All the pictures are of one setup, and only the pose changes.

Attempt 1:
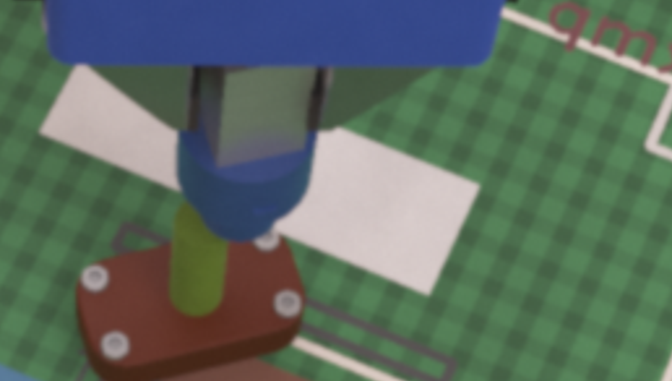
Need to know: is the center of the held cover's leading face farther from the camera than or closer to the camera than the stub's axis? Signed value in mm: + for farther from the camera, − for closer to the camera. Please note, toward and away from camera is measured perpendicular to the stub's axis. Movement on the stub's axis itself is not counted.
3

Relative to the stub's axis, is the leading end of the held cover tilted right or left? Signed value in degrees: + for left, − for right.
0
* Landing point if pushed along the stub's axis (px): [238, 212]
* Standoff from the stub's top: 3 mm

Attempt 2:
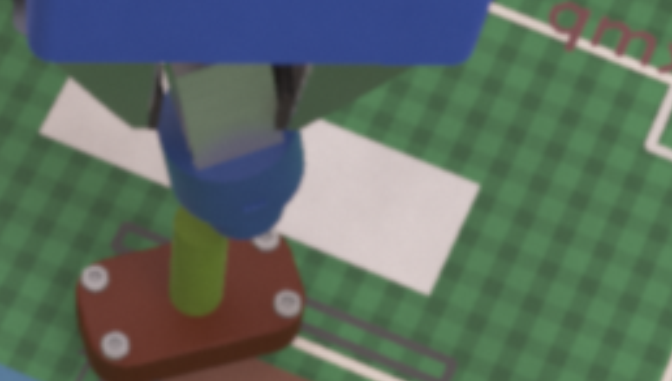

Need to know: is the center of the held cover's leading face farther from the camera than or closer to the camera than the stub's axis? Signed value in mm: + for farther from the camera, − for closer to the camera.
1

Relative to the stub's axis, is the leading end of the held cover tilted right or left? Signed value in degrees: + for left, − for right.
-9
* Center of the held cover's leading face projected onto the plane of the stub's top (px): [242, 221]
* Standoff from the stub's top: 8 mm
